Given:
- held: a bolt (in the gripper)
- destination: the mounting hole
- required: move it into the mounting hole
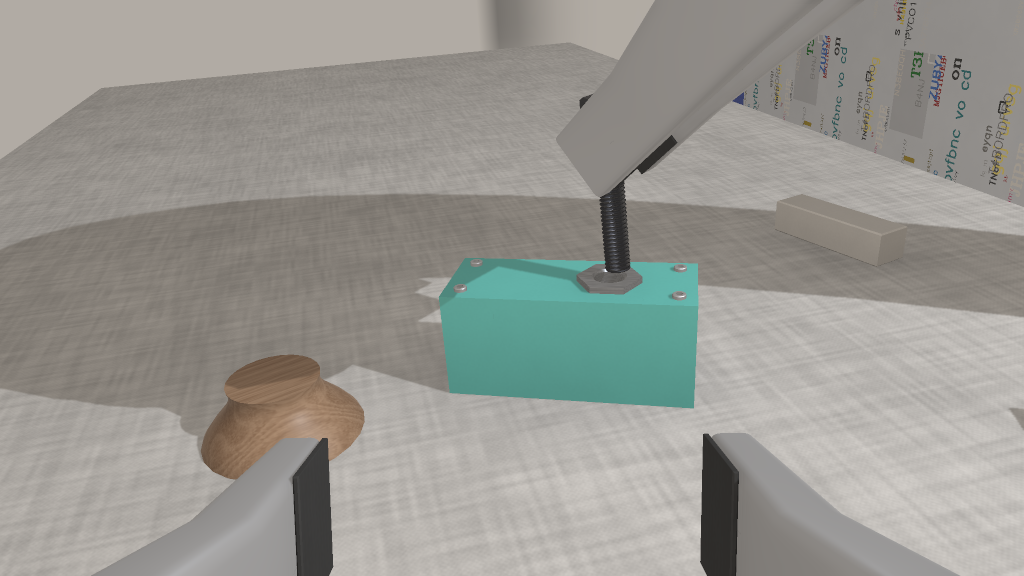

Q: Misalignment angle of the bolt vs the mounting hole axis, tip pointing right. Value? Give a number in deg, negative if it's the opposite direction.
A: 4
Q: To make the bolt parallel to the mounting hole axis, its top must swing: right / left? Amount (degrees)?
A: 4° right
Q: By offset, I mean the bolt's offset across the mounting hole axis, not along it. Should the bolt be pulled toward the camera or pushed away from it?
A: pushed
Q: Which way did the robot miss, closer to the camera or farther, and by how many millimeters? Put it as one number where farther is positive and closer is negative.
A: -2 mm
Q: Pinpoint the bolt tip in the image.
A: [618, 268]
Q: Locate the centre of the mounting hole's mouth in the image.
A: [609, 275]
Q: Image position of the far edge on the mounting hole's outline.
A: [609, 269]
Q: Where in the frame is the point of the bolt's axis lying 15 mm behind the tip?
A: [614, 222]
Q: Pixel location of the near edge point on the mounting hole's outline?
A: [609, 281]
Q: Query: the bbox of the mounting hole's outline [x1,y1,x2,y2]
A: [593, 269, 624, 281]
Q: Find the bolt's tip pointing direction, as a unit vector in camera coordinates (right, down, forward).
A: [0.13, 0.91, 0.40]
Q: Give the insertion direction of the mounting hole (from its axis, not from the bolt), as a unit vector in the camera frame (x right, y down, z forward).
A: [0.06, 0.90, 0.42]
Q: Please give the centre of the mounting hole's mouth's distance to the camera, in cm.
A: 24.3 cm
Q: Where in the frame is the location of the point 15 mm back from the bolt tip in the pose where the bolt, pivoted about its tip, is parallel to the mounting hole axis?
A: [617, 222]
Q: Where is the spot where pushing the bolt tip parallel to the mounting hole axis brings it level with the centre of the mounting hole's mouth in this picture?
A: [618, 278]
